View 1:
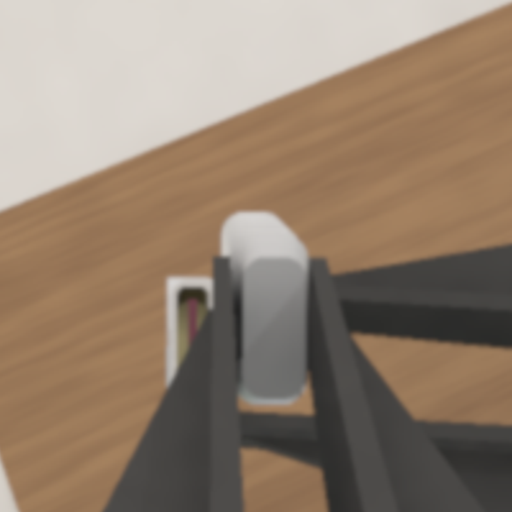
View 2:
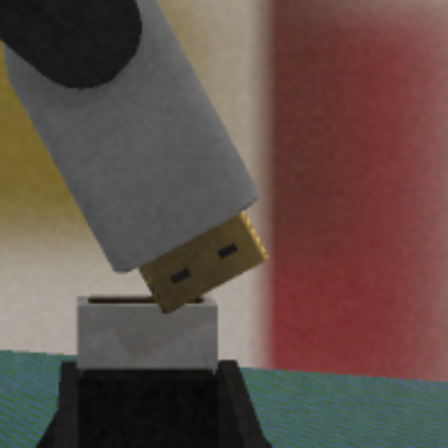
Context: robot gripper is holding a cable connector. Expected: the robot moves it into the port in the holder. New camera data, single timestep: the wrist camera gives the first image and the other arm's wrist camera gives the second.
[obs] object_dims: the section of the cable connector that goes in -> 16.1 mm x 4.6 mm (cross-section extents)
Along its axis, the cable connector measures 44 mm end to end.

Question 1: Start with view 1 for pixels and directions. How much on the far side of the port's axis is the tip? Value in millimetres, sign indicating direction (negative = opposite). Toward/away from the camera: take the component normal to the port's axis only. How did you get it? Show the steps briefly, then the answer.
View 1: tip at (249, 276), port at (192, 336)
View 2: tip at (215, 284), port at (145, 300)
Let g be the gap along the axis, d the offset away from view 1's camera, and s the offset to the right in view 1
s ≈ 8.4 mm
In view 1 it looks 9.7 mm out along the axis: 0.3 g + 0.95 d - 0.07 s = 9.7
In view 2 it looks 2.2 mm out along the axis: 0.98 g - 0.01 d - 0.19 s = 2.2
Solving: g = 4.0 mm, d = 9.6 mm
So: +9.6
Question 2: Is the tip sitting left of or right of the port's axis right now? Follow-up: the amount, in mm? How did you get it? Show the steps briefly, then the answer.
Tip at (249, 276), port at (192, 336)
Gap along the axis ≈ 3.9 mm
Pushed straight in, it lands at (248, 284)
Its miss has a component of 51.6 px right
Scale that way ≈ 6.15 px/mm
Offset = 51.6 / 6.15 = 8.4 mm
So: Right, 8.4 mm
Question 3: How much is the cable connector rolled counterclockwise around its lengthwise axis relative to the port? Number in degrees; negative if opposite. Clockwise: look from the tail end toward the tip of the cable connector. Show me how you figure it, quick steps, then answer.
Across its tip, its midline runs from (234, 275) to (263, 276)
Matched to the port, that would run from (234, 275) to (263, 276)
So it's rolled about 0°
So: 0
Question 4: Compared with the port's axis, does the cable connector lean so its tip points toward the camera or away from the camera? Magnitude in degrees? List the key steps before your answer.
Tip at (249, 276)
30 mm back along its center line: (265, 308)
If it were straight, that would be at (258, 201)
The difference has a component of 96.5 px toward the camera
At about 6.83 px/mm, that's 96.5 / 6.83 = 14.1 mm
Its tail end leans asin(14.1 / 30) = 28° that way, so its tip points away from the camera
So: Away, 28°
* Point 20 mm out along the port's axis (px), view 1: (193, 295)
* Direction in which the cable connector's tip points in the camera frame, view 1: [-0.01, 0.07, 1.00]
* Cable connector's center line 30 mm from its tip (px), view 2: (108, 89)
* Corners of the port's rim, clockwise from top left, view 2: (87, 297), (202, 296), (206, 303), (87, 304)
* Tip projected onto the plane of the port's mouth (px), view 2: (215, 312)
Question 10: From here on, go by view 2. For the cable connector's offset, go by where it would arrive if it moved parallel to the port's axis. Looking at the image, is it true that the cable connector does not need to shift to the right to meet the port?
Yes
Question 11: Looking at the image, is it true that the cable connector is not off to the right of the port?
No
